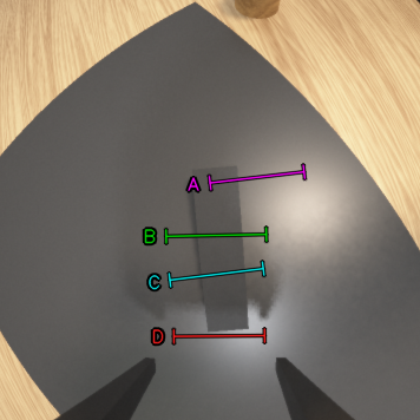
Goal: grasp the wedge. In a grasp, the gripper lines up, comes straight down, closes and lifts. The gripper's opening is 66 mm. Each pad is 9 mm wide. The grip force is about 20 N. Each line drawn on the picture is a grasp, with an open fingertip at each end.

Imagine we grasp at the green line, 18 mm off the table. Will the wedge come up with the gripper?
No.
